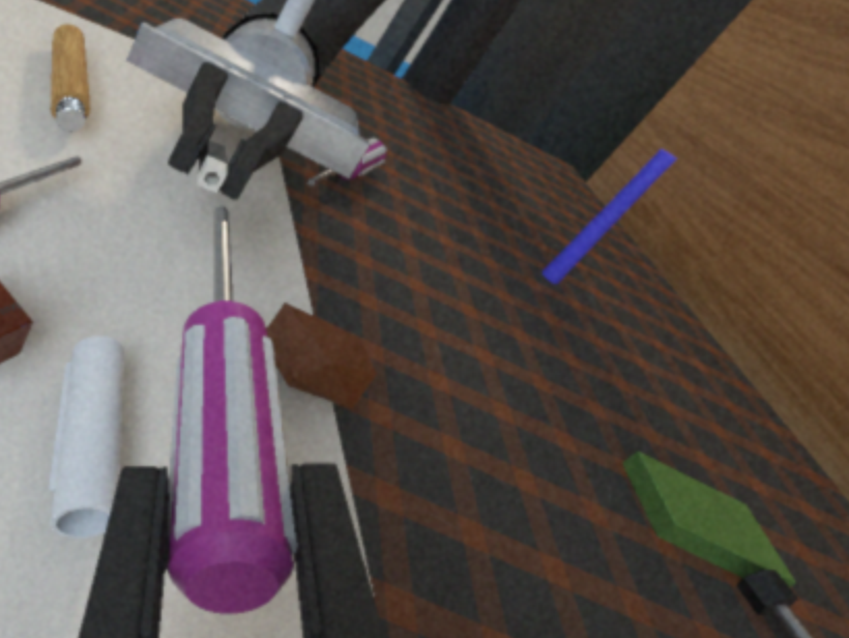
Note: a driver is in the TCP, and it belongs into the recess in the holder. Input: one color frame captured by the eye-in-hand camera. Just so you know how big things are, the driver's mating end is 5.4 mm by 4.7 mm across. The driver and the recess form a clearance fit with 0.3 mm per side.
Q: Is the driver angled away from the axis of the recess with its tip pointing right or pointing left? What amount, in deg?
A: 1 deg left

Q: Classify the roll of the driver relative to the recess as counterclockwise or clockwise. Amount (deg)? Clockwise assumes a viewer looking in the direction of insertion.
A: Can't tell exactly from this view: somewhere between 5 deg clockwise and 31 deg counterclockwise. I'd look again from closer, or from another side.

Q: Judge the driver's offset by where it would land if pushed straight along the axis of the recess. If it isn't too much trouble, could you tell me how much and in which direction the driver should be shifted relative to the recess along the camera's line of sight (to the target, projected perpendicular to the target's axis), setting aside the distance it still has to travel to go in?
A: 8.9 mm toward the camera

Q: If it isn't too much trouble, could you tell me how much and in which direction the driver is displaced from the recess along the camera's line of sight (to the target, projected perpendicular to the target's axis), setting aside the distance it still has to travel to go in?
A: 8.9 mm away from the camera

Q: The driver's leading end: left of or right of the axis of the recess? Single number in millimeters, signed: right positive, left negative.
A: +3.3

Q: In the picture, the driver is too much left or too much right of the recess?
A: Too much right

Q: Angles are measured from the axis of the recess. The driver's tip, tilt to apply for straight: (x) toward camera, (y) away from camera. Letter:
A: y

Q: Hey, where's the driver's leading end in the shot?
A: [220, 211]

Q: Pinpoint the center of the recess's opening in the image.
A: [211, 178]

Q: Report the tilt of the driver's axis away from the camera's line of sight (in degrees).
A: 33

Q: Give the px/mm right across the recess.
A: 2.8

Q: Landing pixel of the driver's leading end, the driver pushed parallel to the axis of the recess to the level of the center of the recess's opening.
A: [220, 200]
